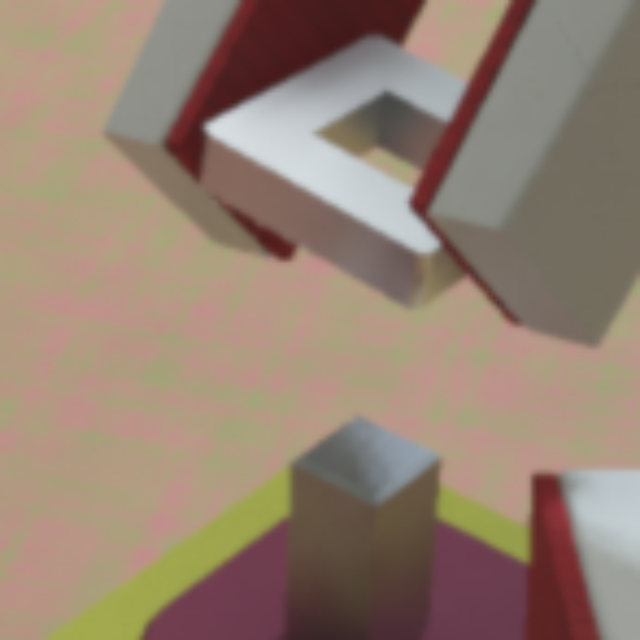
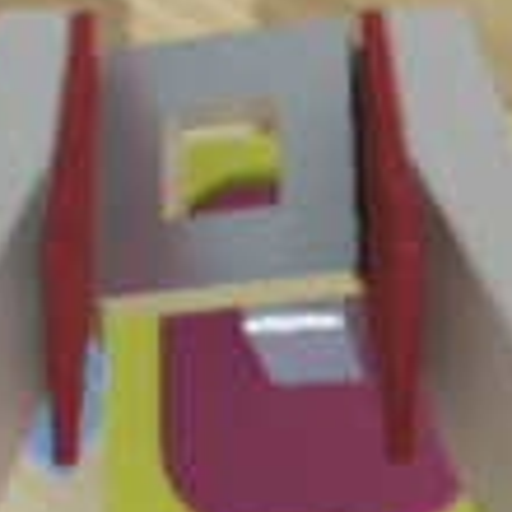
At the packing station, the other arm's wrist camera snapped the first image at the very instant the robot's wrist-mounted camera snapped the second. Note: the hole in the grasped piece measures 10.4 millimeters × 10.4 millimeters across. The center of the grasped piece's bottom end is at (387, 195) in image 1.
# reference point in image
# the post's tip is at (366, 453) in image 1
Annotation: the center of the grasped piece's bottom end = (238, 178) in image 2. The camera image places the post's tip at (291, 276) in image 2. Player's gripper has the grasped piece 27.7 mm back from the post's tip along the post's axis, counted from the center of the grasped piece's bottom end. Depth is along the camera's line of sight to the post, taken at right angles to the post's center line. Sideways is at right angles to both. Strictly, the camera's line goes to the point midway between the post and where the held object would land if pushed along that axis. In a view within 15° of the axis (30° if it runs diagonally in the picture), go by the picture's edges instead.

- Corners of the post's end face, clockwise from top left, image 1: (301, 456), (358, 415), (431, 451), (375, 493)
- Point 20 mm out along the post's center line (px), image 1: (376, 268)
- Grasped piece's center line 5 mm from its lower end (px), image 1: (396, 146)
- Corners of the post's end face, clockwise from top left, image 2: (249, 239), (332, 233), (335, 315), (250, 320)
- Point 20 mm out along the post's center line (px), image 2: (261, 209)
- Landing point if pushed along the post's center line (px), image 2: (283, 276)
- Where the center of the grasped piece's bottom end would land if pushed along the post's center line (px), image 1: (373, 458)

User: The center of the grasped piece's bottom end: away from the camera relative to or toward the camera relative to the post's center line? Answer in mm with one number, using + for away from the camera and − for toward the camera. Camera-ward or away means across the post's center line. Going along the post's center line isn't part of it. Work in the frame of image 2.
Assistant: 0

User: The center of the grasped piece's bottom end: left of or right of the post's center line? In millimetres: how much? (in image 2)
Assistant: Left, 1 mm

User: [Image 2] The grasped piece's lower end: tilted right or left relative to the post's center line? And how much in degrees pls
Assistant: Right, 6°

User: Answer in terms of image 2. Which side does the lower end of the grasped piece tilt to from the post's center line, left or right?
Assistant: Right

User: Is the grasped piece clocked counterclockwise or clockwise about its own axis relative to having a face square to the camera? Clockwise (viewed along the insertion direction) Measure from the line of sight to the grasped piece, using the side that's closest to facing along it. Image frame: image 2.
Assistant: Clockwise

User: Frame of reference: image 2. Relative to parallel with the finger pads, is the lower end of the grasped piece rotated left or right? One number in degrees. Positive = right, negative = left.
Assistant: 16

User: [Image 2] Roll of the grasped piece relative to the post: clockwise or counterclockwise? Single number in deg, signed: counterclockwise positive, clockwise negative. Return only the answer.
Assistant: 0
